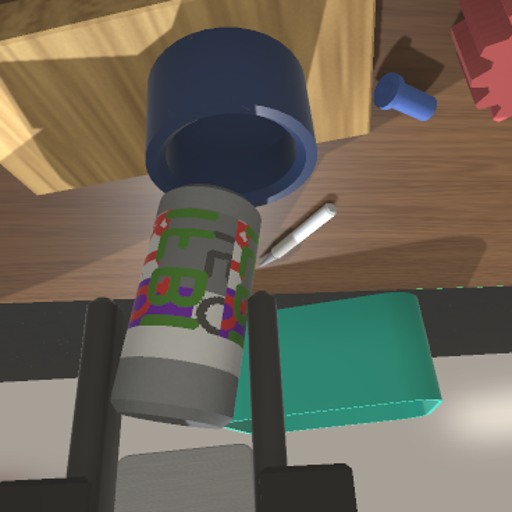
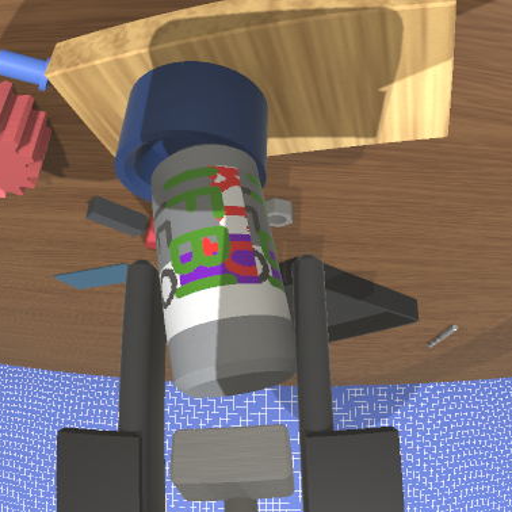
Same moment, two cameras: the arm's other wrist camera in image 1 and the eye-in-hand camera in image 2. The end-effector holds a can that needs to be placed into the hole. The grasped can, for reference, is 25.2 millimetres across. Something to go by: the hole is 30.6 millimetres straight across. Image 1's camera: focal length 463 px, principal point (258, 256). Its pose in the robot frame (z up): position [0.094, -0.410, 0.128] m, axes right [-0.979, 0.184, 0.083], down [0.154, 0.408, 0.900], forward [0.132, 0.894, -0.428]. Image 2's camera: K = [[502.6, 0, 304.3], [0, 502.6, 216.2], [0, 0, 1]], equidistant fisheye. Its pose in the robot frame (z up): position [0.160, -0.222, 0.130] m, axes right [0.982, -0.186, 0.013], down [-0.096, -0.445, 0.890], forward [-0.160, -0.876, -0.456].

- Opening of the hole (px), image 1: (232, 165)
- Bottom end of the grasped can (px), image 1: (212, 207)
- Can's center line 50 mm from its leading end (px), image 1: (170, 419)
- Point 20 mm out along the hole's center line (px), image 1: (238, 241)
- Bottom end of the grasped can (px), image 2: (203, 171)
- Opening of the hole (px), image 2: (189, 176)
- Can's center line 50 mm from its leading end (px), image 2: (239, 384)
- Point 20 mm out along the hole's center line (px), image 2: (181, 247)
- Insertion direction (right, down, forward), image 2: [-0.01, -0.89, 0.46]
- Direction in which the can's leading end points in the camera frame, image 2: [-0.22, -0.86, 0.46]
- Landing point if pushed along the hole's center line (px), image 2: (205, 154)
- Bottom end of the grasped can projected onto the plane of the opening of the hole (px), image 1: (211, 190)
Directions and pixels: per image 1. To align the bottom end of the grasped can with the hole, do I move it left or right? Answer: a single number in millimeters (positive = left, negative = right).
-5.5
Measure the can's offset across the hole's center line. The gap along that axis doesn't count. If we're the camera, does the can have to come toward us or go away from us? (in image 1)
toward us
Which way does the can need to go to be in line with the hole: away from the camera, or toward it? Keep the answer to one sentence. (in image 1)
It needs to go toward the camera.
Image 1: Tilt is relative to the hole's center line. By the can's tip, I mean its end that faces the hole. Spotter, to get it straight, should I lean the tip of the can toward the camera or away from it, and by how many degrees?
Away from the camera, 1.6°
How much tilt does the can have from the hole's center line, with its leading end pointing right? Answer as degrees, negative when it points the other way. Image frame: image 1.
12.1
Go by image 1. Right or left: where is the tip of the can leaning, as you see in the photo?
right
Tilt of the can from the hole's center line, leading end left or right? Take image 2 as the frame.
Left
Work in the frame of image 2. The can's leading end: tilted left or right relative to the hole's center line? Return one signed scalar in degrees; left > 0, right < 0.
11.5
